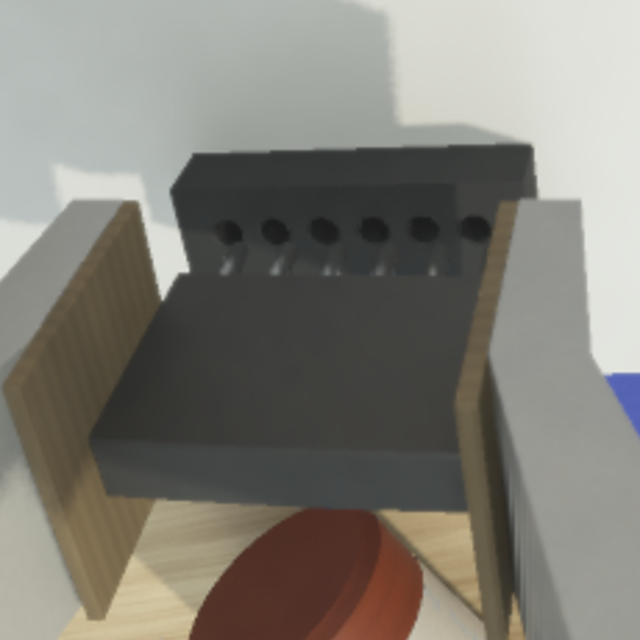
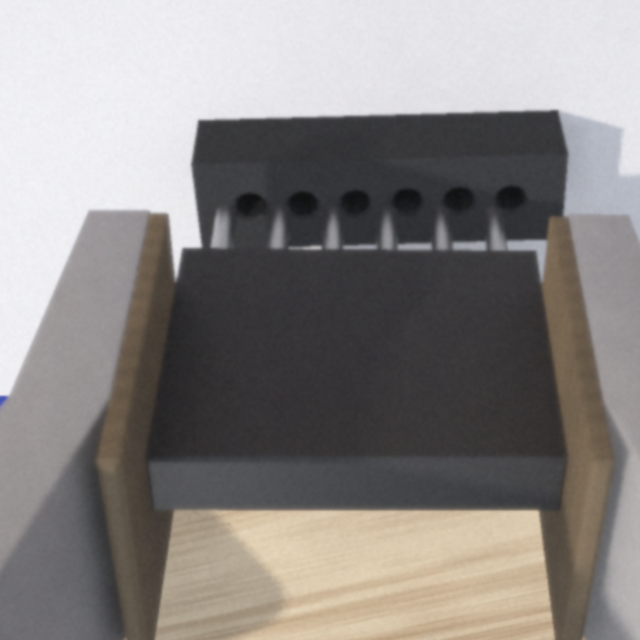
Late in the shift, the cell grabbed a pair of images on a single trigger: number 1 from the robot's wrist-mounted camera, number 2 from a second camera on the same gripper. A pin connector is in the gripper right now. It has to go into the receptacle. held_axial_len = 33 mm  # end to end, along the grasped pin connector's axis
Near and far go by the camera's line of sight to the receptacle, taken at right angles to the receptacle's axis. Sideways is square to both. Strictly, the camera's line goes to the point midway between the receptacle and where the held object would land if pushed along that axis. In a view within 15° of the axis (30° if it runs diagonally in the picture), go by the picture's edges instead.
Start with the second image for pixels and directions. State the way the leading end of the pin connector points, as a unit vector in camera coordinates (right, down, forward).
[-0.02, -0.59, 0.80]

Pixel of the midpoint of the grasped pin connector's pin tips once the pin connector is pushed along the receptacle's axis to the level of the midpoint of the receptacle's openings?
[360, 197]

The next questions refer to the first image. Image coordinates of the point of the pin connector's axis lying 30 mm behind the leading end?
[290, 455]

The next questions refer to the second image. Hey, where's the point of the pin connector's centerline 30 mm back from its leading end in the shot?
[357, 456]

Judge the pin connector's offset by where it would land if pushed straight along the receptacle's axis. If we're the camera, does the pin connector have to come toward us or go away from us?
away from us

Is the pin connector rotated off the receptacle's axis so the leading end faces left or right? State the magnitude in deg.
Right, 1°

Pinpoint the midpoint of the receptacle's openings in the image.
[381, 203]

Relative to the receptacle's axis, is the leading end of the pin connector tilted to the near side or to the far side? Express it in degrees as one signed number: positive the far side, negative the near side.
-1

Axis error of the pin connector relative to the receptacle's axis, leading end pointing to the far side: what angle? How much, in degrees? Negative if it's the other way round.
-1

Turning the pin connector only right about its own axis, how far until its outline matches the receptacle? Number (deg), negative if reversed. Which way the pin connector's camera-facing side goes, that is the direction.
-2

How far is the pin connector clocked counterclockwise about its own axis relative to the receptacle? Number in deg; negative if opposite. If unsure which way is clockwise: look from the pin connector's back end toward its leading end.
-2

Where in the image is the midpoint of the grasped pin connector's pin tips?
[360, 213]

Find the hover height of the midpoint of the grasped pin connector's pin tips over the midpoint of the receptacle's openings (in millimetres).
2.4 mm

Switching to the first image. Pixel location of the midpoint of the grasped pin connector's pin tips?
[363, 251]

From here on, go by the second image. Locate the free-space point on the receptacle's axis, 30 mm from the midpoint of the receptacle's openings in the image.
[389, 435]

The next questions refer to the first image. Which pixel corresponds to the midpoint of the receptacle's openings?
[348, 232]

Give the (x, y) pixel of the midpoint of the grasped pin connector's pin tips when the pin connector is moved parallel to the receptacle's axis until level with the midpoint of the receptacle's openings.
[369, 238]

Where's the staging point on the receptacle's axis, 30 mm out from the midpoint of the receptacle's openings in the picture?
[266, 430]

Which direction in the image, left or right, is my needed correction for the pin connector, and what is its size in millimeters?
Left, 2.1 mm

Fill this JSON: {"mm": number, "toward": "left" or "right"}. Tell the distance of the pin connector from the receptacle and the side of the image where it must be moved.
{"mm": 2.1, "toward": "left"}

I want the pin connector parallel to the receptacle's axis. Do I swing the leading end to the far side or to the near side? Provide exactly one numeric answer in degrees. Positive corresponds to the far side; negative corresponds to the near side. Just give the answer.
-1
